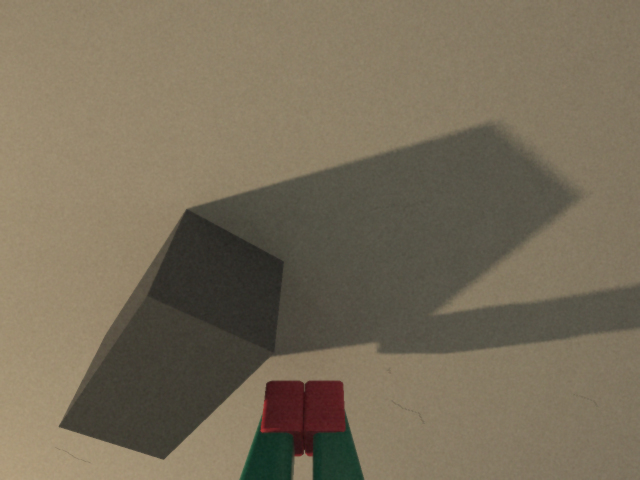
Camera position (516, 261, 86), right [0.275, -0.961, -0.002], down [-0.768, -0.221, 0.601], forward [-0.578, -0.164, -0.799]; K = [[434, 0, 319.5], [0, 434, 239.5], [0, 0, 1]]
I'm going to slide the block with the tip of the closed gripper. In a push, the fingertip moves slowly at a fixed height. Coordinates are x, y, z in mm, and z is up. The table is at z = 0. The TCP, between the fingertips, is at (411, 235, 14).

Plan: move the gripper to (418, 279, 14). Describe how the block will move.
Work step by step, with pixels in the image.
The push goes from (305, 394) to (145, 352).
In the image, it goes mostly left.
The center of mass is at (174, 341).
The push's line passes below the center of mass.
Pushing left, below the center of mass, turns it clockwise.
Answer: It slides, and turns clockwise by about 50° (seen from above).
